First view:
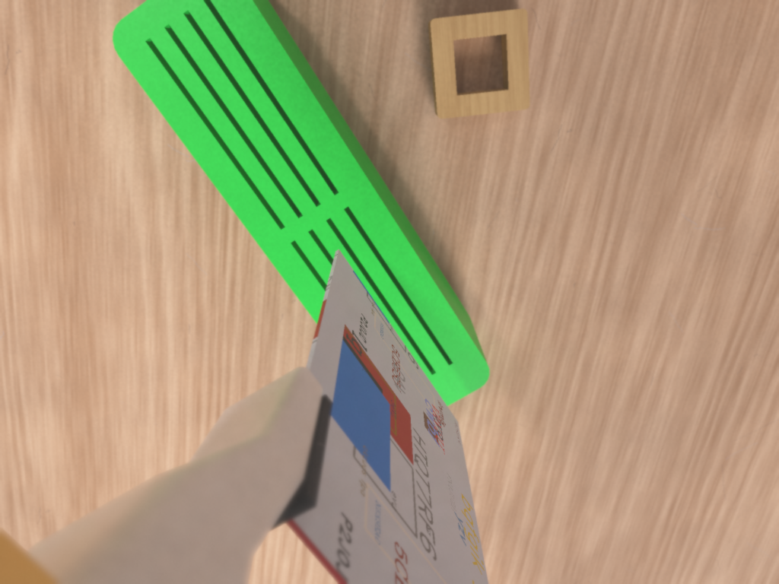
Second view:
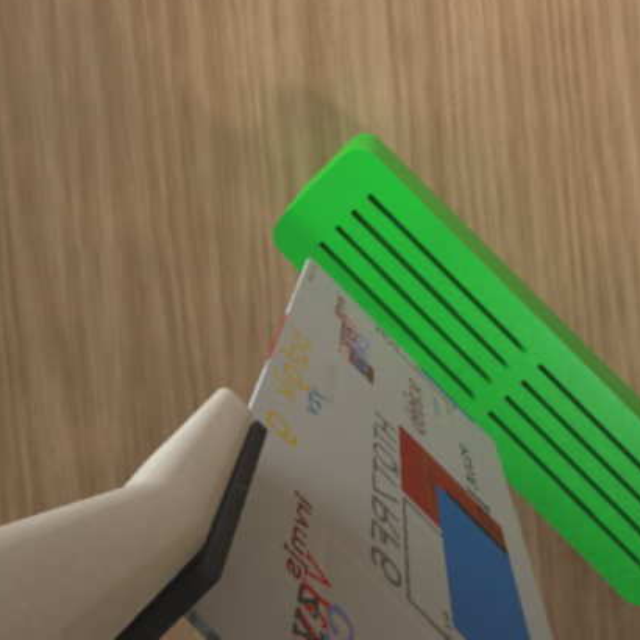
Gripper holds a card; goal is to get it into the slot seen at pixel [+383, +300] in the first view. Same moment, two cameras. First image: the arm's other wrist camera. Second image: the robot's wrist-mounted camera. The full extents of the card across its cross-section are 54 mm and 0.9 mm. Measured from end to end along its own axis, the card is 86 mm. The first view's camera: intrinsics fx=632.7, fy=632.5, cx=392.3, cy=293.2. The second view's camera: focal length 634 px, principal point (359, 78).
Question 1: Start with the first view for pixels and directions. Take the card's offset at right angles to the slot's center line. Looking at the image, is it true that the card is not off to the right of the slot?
No
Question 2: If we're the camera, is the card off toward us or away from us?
away from us
